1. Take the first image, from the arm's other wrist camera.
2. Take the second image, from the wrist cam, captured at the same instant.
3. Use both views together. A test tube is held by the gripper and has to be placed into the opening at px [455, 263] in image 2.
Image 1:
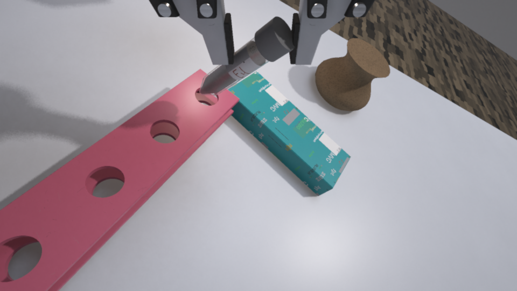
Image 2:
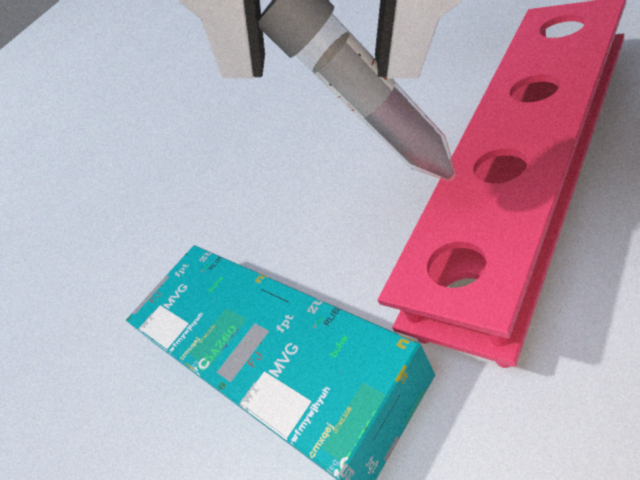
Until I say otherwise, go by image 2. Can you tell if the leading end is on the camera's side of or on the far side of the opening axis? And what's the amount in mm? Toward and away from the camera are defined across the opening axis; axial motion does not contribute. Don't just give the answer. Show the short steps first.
Image 2: leading end at (451, 177), opening at (455, 263)
Image 1: leading end at (201, 92), opening at (207, 96)
Let g be the gap along the axis, d the offset away from image 2's camera, and s the offset to the right in image 2
s ≈ 5.1 mm
In image 2 it looks 22.3 mm out along the axis: 0.63 g + 0.78 d - 0.02 s = 22.3
In image 1 it looks 0.9 mm out along the axis: 0.66 g - 0.75 d - 0.08 s = 0.9
Solving: g = 18.1 mm, d = 14.1 mm
Final answer: 14.1 mm to the far side

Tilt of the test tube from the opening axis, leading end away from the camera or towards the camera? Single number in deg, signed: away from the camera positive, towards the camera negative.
-8

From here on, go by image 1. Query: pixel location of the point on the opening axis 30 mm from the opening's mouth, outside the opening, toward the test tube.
(217, 62)

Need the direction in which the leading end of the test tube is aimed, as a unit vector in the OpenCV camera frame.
[-0.71, 0.24, 0.66]

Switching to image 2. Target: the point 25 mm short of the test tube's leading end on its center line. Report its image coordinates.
(390, 113)

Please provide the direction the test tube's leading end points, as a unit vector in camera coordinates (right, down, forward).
[0.71, 0.56, 0.41]

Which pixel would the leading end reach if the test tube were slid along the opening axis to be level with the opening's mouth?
(463, 222)

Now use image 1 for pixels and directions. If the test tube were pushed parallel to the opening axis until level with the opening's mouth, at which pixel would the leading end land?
(196, 110)

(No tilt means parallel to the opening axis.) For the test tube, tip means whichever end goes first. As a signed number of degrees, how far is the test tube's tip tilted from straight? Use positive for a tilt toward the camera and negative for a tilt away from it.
-6°

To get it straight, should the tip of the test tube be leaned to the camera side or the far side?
Lean it 6° to the camera side.

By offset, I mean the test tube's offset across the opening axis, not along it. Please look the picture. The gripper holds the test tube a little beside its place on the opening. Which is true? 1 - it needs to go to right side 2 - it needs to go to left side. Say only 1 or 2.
1

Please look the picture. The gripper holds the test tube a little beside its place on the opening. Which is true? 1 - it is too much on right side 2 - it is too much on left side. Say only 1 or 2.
2
